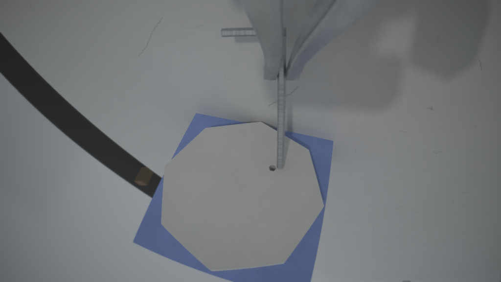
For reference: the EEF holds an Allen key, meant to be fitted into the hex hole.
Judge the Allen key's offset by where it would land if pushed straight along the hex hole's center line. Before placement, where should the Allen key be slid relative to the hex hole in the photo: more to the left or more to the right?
It should be slid more to the left.

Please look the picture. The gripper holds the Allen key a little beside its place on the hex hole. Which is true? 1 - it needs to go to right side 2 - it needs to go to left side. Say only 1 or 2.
2

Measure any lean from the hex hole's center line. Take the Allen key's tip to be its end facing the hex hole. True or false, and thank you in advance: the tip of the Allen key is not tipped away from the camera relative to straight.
True

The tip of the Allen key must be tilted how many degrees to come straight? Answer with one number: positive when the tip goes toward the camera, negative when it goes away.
-19°

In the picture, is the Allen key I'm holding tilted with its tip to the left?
No
